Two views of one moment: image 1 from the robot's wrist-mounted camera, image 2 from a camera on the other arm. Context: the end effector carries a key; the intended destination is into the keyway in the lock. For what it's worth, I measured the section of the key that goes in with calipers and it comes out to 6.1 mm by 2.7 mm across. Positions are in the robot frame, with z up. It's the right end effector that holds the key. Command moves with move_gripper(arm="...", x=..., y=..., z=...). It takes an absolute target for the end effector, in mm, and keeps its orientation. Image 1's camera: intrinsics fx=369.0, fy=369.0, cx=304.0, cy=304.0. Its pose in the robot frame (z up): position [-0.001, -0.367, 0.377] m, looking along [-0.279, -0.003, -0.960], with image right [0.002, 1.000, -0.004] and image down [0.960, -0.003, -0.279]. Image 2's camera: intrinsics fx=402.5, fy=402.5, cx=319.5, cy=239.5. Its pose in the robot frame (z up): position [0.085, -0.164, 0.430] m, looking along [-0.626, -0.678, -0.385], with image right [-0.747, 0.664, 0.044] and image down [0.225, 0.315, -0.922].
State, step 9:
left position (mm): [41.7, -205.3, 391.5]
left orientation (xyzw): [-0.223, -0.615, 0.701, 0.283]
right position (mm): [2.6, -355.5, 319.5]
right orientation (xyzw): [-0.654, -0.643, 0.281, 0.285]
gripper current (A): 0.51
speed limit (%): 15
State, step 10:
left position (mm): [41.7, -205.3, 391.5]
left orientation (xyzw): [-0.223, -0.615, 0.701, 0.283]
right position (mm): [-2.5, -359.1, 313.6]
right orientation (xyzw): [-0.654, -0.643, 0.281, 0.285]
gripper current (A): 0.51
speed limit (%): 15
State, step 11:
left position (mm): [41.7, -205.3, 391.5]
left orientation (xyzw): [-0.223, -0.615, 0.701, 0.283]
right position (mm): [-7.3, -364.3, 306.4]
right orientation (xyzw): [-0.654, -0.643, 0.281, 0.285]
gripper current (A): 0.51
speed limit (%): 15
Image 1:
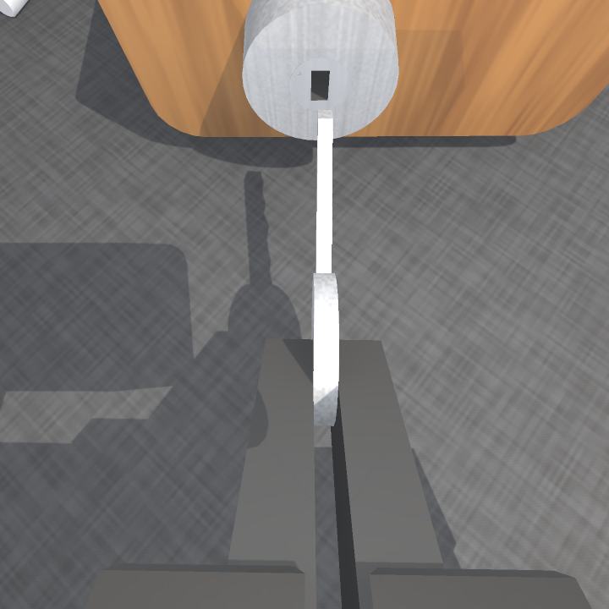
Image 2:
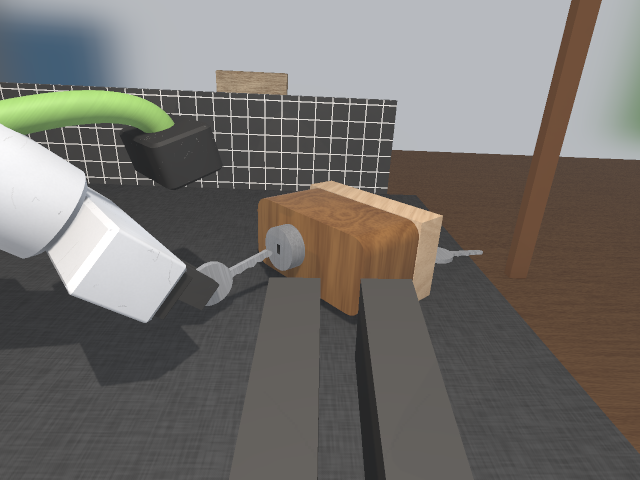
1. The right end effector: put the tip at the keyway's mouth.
move_gripper(arm="right", x=-13.7, y=-365.1, z=306.5)
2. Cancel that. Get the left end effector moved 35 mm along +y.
move_gripper(arm="left", x=41.7, y=-170.3, z=391.5)
